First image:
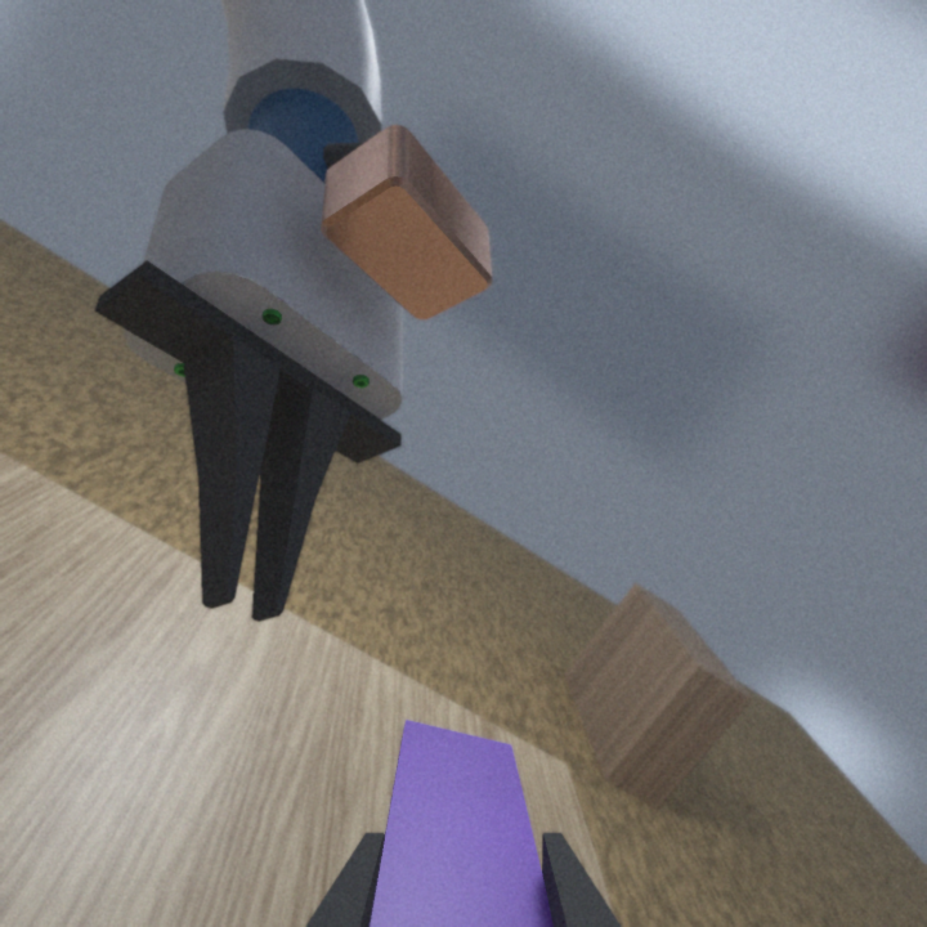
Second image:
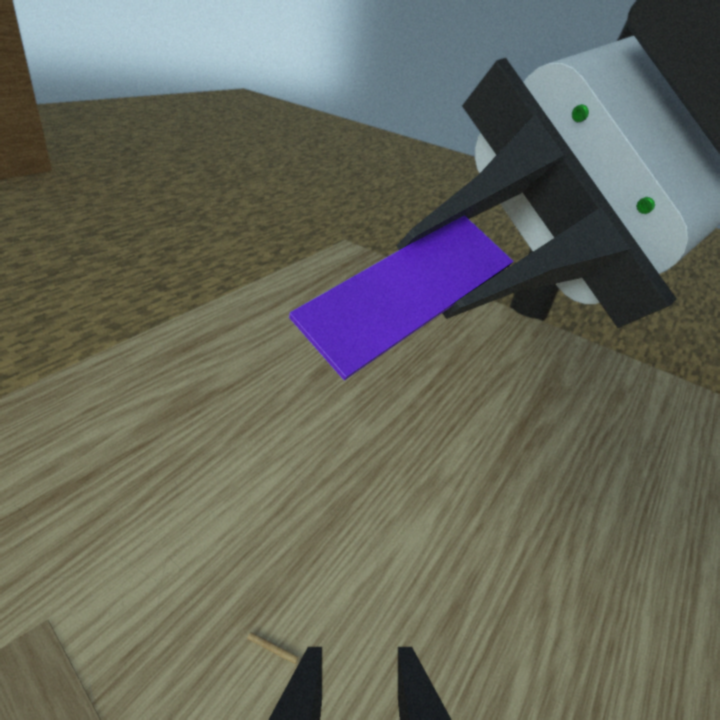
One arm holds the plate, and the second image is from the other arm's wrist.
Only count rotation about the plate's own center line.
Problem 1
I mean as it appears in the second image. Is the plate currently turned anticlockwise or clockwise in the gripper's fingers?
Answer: Anticlockwise
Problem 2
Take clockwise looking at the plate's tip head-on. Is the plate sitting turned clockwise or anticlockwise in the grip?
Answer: Anticlockwise
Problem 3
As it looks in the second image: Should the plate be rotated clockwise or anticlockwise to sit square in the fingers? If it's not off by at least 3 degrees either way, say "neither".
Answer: Clockwise
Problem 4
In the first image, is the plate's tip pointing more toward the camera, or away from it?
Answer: Away
